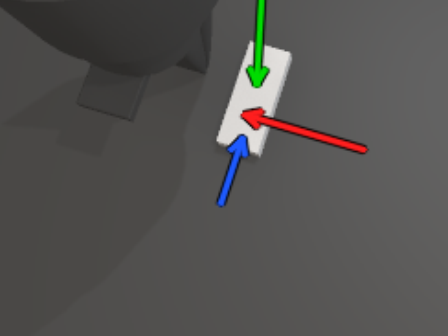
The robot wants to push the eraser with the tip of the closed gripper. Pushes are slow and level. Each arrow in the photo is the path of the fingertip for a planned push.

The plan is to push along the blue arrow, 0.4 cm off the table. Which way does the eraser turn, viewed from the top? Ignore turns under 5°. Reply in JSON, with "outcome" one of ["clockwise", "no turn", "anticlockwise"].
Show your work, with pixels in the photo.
The push goes from (220, 203) to (242, 138).
In the photo, it goes mostly up.
The center of mass is at (255, 98).
The push's line passes through the center of mass.
Pushing up, through the center of mass, slides it with almost no turn.
Answer: {"outcome": "no turn"}
